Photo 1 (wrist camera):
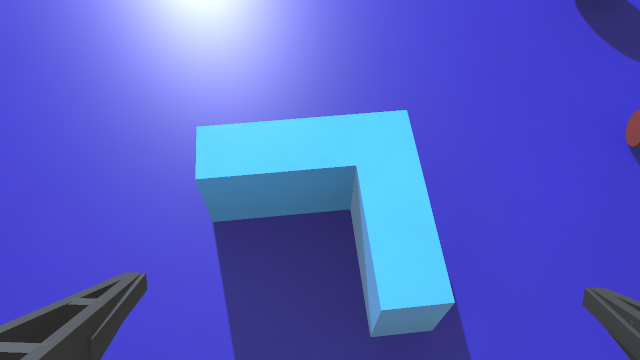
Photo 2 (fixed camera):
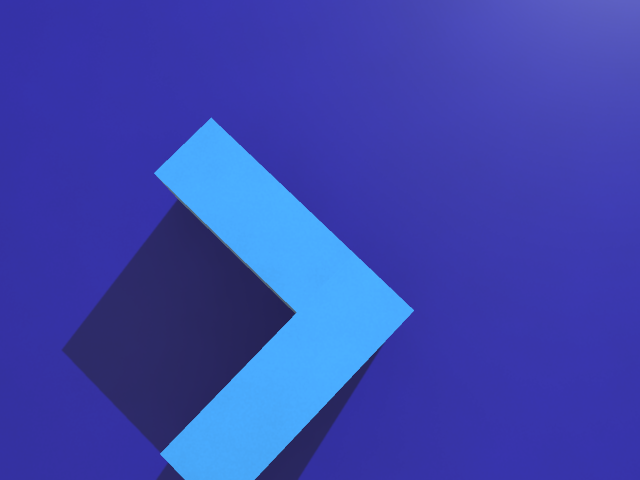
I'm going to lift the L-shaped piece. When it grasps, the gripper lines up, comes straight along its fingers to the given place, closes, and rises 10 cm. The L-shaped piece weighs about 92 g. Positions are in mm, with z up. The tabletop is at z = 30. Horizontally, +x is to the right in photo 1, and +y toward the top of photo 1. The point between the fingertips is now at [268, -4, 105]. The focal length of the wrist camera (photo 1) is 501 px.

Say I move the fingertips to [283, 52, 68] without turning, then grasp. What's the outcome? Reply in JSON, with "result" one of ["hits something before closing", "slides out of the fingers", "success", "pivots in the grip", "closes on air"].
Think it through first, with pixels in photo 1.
Open fingertips: [249, 160] and [533, 169]
Their height above the table: 38 mm
Way in: clear.
Between the pads: nothing. They close 4 mm to the side of it.
Answer: {"result": "closes on air"}

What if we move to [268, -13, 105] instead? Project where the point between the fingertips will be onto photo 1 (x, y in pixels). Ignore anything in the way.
[366, 327]

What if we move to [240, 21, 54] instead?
[263, 265]

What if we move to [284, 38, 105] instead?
[415, 135]

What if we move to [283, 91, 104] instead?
[397, 2]

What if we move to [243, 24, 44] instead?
[276, 267]
